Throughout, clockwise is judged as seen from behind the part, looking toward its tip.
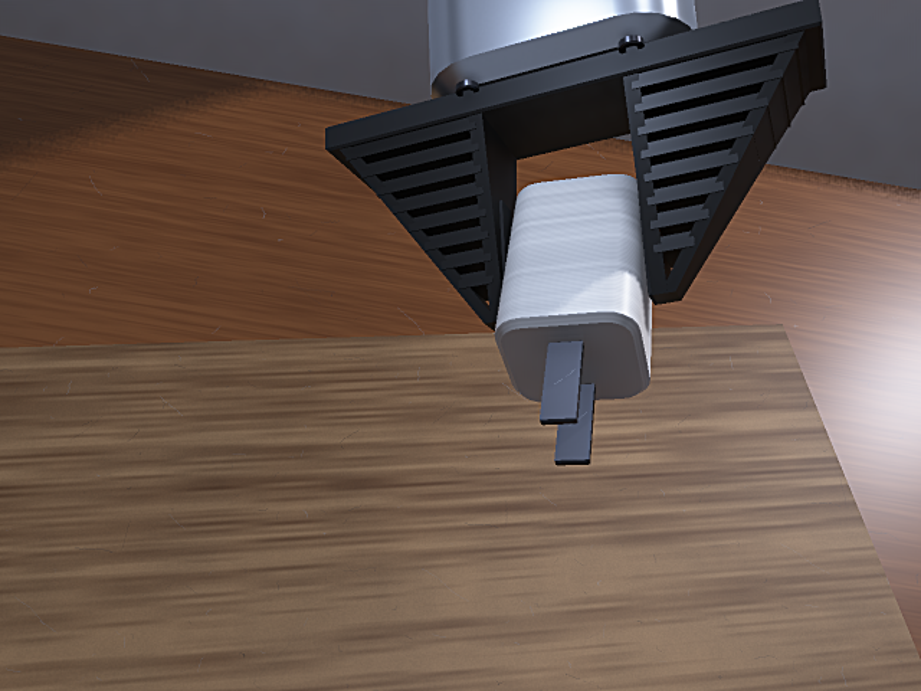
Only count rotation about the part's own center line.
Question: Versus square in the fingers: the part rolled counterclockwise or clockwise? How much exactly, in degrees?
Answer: 6° counterclockwise

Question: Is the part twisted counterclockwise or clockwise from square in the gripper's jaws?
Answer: counterclockwise
